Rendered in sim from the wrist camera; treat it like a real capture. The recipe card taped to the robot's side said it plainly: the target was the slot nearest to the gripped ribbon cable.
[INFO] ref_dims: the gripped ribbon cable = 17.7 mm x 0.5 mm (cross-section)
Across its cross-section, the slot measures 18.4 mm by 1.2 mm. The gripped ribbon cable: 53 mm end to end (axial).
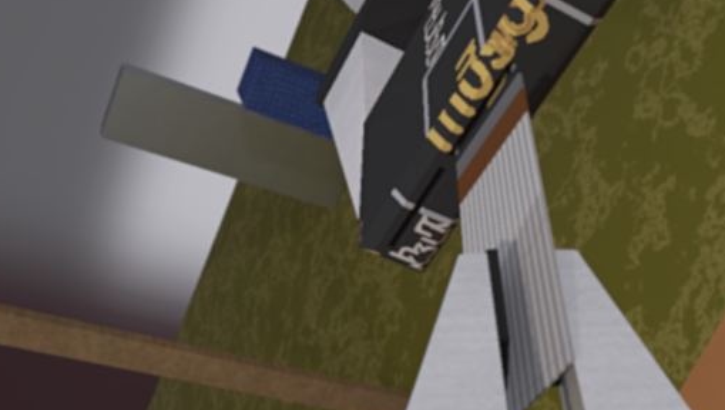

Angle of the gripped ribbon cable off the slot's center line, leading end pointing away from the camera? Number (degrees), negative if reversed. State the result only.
-2

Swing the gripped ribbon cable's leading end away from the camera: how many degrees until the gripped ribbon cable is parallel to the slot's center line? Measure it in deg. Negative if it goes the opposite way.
2

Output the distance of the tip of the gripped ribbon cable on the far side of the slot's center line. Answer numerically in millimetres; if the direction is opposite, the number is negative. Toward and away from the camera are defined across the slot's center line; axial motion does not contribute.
-3

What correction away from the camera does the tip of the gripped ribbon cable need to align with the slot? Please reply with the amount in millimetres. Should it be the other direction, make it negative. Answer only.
3

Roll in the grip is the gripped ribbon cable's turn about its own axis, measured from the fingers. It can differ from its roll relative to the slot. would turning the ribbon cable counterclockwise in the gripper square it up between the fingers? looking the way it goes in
yes

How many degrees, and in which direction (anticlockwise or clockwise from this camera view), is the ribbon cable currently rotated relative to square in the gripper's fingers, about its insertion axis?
30°, clockwise

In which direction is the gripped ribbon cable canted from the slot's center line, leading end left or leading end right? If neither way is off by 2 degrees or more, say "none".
none

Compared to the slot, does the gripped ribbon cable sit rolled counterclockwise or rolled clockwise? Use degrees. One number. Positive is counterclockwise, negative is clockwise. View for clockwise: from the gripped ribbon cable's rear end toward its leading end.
0

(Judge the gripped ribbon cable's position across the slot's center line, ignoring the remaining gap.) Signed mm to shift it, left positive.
1 mm
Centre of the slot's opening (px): x=481, y=112
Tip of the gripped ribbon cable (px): x=487, y=120
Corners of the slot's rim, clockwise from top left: x=510, y=62, x=517, y=65, x=455, y=157, x=449, y=154
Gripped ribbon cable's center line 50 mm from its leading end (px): x=521, y=385
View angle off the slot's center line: 31 degrees
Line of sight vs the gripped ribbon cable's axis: 34 degrees
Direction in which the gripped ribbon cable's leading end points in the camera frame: [-0.04, -0.67, 0.74]
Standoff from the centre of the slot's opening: 7 mm
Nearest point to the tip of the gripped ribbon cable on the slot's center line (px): x=485, y=137
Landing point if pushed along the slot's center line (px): x=484, y=95
